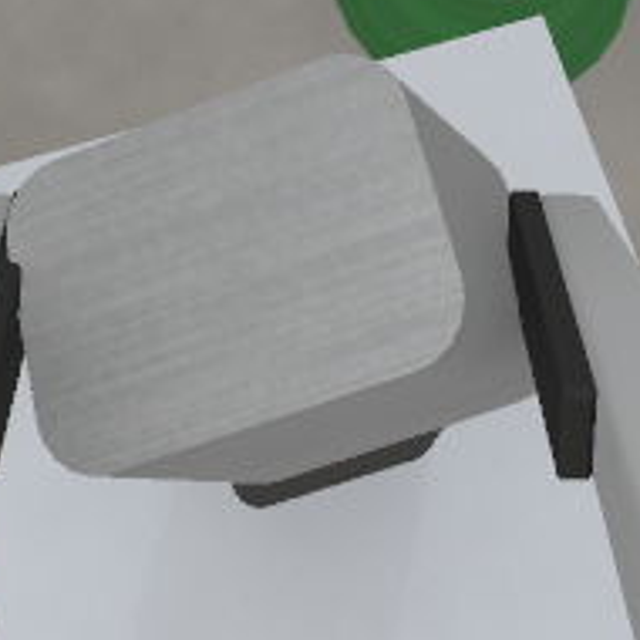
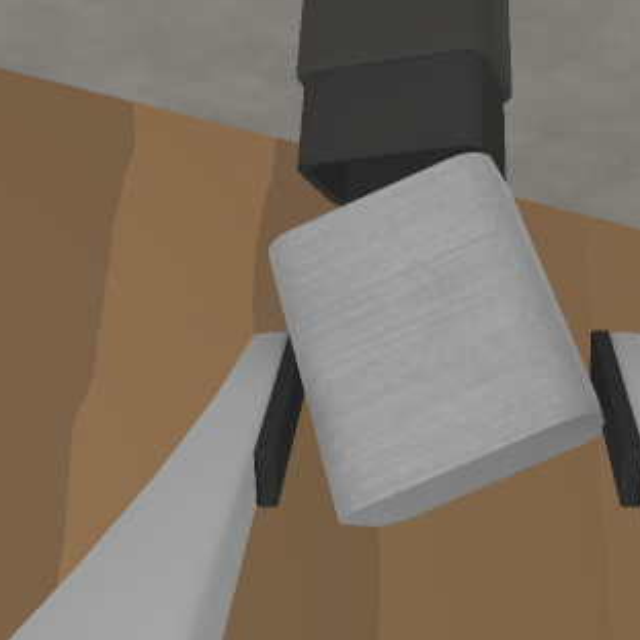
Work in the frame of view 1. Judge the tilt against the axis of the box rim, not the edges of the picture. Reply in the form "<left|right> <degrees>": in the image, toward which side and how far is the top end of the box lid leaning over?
left 19

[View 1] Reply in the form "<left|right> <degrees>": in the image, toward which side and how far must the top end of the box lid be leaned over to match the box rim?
right 19

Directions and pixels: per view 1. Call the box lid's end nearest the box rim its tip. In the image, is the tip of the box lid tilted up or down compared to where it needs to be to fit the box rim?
up

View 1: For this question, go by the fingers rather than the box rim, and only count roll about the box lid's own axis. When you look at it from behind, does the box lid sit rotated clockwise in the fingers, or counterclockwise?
counterclockwise

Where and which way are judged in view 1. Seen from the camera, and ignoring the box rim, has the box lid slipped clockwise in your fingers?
No

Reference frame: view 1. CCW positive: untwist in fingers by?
-15°

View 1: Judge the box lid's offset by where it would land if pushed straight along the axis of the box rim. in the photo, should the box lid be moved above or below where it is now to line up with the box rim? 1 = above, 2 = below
1

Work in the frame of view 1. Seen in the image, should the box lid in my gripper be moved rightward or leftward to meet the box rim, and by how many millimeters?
Leftward, 1.0 mm

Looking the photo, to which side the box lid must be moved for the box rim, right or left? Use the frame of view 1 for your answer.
Left
